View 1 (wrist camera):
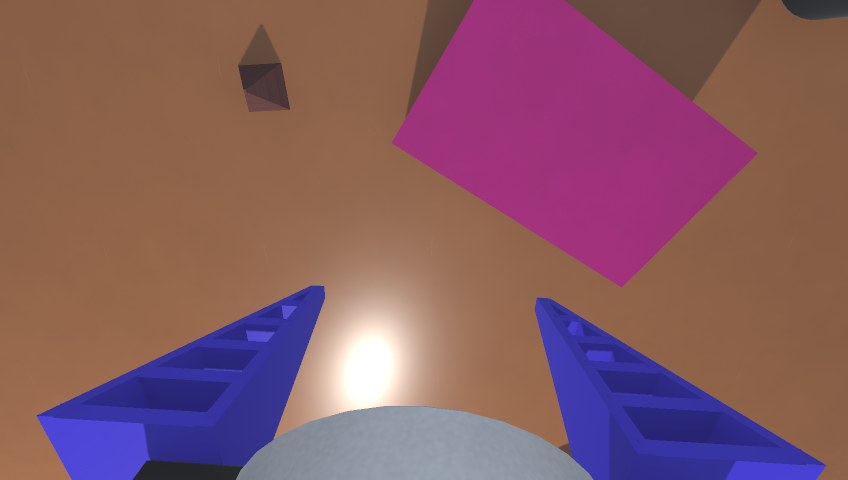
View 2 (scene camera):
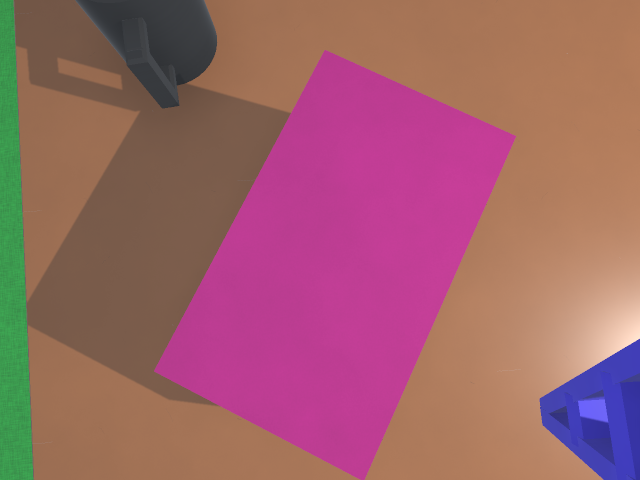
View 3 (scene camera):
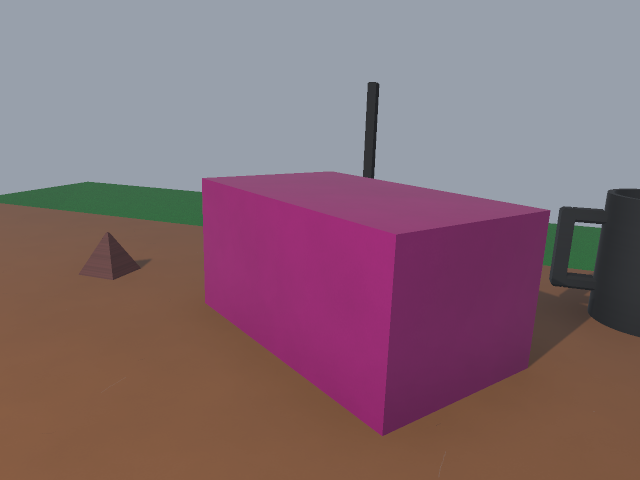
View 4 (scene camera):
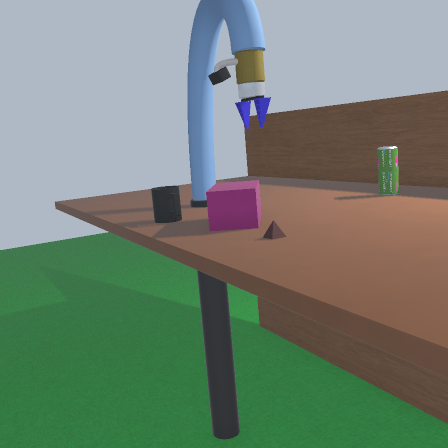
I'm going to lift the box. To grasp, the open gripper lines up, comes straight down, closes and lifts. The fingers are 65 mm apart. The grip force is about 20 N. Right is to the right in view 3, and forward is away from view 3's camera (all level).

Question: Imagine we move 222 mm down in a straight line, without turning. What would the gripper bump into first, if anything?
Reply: The box
